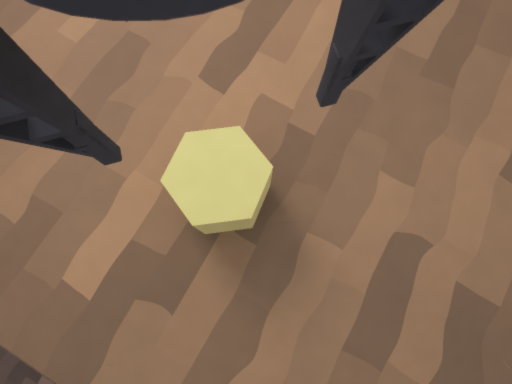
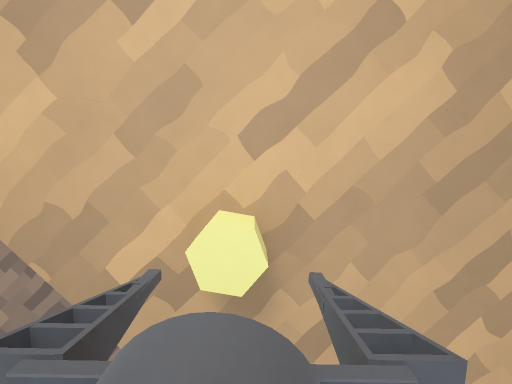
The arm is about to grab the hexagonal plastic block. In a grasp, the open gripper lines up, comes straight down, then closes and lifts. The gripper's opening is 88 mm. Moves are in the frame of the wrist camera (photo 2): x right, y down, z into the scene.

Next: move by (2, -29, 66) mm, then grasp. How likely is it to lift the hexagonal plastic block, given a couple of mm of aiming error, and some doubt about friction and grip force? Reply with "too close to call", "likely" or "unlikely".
unlikely

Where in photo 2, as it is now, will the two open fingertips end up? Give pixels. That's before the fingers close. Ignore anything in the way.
(192, 216) and (295, 218)
